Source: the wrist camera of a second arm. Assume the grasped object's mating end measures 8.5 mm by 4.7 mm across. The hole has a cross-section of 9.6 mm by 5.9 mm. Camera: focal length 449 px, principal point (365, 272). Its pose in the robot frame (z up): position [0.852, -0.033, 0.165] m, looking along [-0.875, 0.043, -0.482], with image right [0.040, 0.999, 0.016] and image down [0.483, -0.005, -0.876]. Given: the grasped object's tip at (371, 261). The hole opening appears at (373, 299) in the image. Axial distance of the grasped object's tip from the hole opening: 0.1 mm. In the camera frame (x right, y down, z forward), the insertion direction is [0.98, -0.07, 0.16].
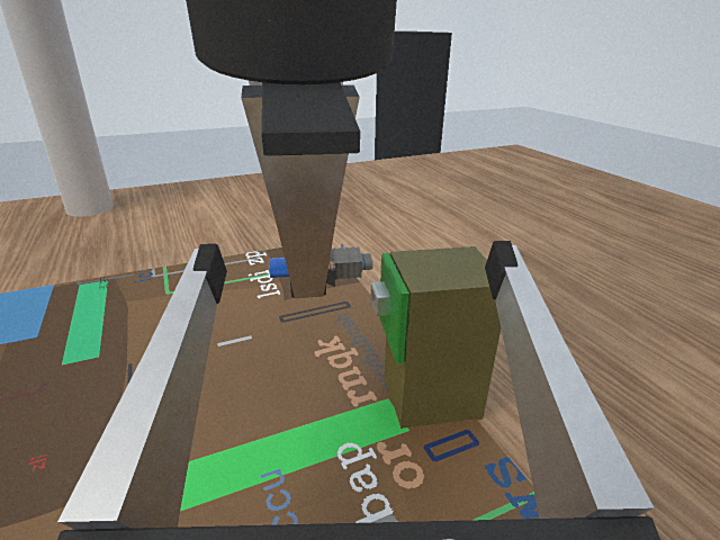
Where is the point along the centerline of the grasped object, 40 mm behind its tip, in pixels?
(283, 267)

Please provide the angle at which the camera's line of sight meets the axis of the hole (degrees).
79.9°

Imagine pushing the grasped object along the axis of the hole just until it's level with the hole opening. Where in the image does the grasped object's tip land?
(371, 261)

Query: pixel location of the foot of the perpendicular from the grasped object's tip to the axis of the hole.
(373, 299)

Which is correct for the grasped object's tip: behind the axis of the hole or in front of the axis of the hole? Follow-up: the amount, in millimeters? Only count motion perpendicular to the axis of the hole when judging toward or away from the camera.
Unclear from this view: somewhere between 9 mm in front and 4 mm behind. A closer look or another angle would help.

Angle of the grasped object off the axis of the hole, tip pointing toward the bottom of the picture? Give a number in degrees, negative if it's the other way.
0.0

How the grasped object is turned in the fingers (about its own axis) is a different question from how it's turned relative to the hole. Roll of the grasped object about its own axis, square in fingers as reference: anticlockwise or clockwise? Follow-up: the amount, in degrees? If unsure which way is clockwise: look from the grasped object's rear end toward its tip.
Unclear from this view: probably between 28.0° clockwise and 1.0° anticlockwise. I'd look again from closer, or from another side.

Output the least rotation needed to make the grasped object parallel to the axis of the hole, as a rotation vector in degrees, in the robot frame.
[0, 0, 0]

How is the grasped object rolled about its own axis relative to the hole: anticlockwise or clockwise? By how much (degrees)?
Can't tell exactly from this view: somewhere between 27.0° clockwise and 2.0° anticlockwise. A closer look or another angle would help.

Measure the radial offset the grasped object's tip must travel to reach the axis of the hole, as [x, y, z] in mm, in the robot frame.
[6.4, 0.9, -16.5]

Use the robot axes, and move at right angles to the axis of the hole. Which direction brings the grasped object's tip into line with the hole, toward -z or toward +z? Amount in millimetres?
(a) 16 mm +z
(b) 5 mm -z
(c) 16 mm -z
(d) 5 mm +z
c

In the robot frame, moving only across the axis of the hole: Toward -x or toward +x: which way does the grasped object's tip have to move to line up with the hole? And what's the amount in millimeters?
+x, 6 mm

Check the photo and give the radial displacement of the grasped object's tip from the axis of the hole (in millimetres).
18 mm
